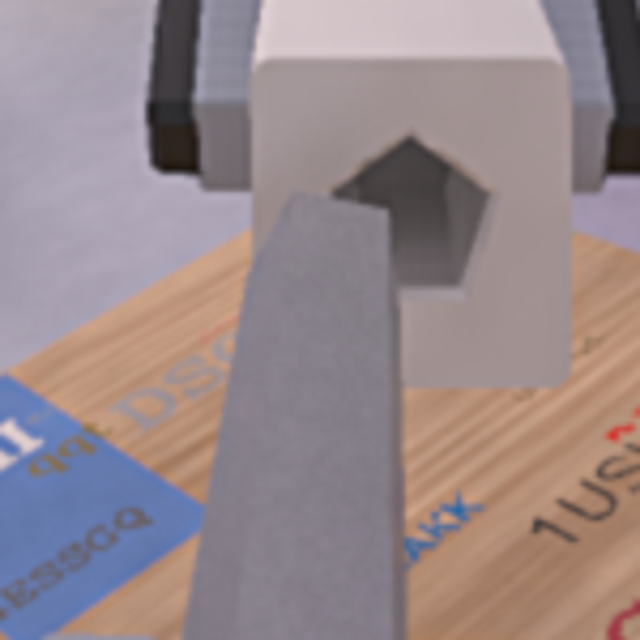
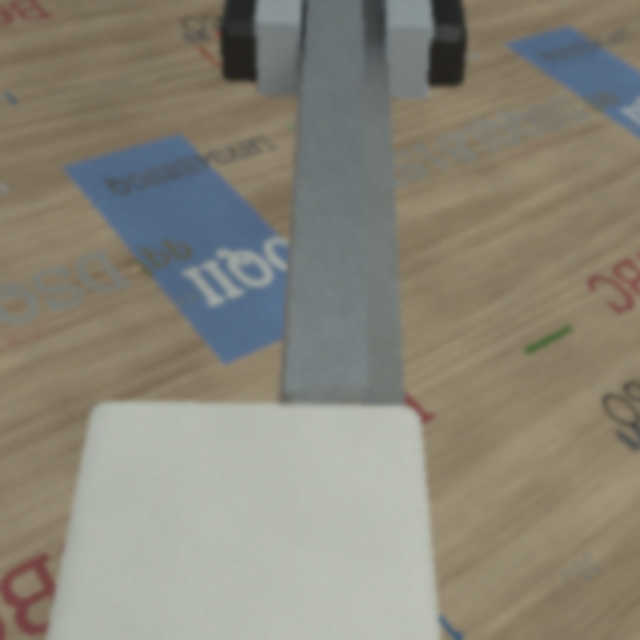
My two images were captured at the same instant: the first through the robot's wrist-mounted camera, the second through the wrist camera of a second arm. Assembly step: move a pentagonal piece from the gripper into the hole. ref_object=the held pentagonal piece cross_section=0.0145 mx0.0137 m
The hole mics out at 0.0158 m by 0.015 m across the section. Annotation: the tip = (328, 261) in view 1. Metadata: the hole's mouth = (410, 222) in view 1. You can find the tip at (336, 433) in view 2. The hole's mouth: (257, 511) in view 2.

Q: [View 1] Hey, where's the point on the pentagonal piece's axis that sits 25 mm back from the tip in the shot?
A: (319, 390)

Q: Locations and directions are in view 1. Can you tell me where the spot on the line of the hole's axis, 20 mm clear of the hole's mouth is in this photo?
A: (420, 314)

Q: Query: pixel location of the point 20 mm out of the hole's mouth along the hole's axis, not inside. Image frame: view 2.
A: (265, 350)

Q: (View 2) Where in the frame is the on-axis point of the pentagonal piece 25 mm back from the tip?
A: (338, 259)

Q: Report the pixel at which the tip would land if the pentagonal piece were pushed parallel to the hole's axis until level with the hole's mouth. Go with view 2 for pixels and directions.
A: (337, 513)

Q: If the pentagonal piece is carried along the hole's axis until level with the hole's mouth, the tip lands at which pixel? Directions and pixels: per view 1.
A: (328, 222)

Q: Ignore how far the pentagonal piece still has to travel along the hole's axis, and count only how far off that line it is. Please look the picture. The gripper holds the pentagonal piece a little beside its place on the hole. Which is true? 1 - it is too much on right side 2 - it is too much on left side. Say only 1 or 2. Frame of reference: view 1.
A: 2

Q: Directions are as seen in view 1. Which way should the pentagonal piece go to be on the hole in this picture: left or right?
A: right

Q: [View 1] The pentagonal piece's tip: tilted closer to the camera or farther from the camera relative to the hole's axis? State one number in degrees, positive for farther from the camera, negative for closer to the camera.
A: +1

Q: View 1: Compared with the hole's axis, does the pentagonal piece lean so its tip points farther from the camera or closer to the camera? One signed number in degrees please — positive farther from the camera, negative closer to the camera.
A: +1

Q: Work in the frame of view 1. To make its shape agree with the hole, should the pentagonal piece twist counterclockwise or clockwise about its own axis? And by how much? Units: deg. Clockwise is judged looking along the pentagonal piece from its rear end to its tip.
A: 25° clockwise

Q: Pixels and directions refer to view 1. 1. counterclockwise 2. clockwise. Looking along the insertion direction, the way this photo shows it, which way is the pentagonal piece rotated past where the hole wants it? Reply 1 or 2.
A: 1

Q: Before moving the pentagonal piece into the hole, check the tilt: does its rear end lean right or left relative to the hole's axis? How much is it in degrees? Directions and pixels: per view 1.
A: 1° left

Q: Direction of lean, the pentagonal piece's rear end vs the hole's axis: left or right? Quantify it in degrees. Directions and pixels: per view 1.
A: 1° left
